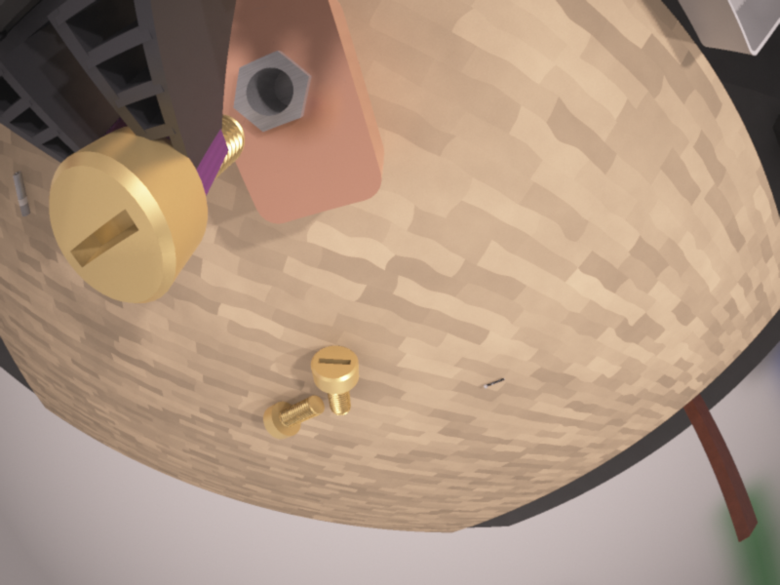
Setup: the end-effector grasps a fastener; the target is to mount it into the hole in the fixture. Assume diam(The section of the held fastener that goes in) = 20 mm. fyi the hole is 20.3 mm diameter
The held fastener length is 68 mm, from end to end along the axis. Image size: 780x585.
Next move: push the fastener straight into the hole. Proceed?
No. Tilt the fastener's rear end 4 degrees toward the top of the picture, pivoting on its tip. Shift the fastener 10.9 mm toward the top of the picture and 15.7 mm toward the viewer. Then push it straight in.
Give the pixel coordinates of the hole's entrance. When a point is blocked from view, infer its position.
(269,91)
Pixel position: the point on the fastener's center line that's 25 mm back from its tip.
(188,162)
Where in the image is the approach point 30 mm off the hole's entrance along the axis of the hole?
(237,99)
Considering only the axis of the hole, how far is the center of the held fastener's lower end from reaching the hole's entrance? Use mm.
20.1 mm
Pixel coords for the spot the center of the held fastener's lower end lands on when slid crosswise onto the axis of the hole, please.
(249,96)
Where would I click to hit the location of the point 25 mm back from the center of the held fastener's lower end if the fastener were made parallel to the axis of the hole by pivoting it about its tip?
(185,158)
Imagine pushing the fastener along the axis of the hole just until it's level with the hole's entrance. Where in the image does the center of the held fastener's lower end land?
(243,128)
